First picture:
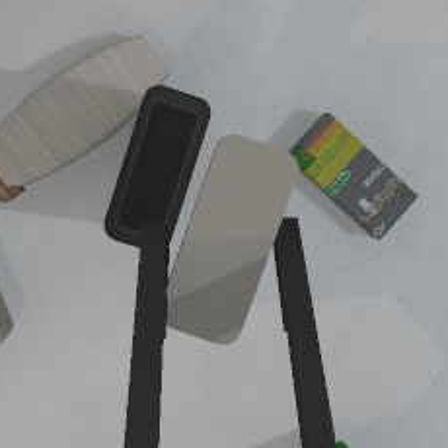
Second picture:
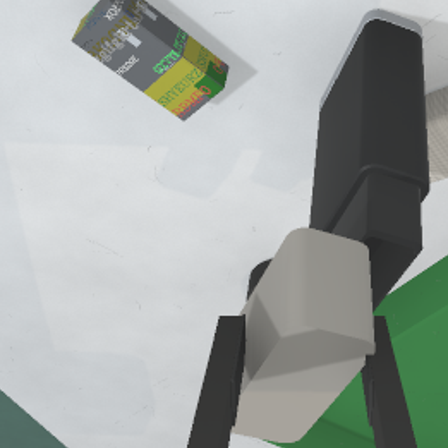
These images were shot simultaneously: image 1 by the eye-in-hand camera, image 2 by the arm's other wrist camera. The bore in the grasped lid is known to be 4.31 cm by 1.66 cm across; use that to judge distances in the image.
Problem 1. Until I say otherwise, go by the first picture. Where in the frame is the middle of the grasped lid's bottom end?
[226, 229]
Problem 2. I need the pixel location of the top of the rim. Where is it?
[158, 170]
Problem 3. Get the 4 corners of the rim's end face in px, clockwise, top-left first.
[154, 86], [208, 104], [161, 253], [107, 236]
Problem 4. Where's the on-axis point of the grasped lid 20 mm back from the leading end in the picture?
[228, 238]
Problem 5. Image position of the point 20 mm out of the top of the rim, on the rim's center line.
[158, 171]
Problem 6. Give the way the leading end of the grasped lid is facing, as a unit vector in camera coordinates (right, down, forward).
[-0.08, -0.09, 0.99]
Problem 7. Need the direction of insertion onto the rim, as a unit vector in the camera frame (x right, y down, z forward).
[-0.14, -0.07, 0.99]
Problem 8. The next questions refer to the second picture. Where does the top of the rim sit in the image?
[363, 283]
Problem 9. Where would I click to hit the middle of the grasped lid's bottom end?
[295, 293]
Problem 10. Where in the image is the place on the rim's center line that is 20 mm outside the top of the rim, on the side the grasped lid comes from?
[361, 351]
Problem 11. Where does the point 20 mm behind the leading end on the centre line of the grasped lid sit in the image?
[293, 370]
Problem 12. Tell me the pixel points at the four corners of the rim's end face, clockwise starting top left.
[369, 228], [426, 245], [358, 331], [308, 317]
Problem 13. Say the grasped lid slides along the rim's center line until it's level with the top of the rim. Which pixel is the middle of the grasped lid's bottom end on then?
[300, 242]
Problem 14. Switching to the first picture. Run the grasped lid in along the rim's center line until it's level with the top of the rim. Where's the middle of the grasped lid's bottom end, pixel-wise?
[221, 224]
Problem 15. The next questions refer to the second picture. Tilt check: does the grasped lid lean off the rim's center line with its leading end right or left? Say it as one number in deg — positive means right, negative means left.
-4
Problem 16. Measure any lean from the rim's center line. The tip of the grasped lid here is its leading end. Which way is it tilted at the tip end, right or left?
left
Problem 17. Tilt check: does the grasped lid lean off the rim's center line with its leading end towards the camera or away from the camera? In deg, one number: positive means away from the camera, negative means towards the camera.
1
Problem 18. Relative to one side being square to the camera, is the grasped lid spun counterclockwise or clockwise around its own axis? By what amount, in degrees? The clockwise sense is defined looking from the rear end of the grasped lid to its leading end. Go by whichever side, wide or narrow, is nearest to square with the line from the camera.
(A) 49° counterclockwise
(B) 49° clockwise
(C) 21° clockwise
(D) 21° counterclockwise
C
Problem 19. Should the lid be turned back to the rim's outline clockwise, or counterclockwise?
counterclockwise
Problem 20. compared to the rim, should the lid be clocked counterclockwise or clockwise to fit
counterclockwise
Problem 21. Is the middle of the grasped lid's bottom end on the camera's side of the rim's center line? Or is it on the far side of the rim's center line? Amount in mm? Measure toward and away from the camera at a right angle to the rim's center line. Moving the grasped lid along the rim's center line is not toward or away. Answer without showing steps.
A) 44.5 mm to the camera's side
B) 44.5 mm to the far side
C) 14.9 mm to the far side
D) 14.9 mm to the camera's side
D
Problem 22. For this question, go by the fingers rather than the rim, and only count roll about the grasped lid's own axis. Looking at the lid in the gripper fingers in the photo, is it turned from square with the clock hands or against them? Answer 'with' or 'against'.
with
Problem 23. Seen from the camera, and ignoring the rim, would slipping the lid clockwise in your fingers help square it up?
No
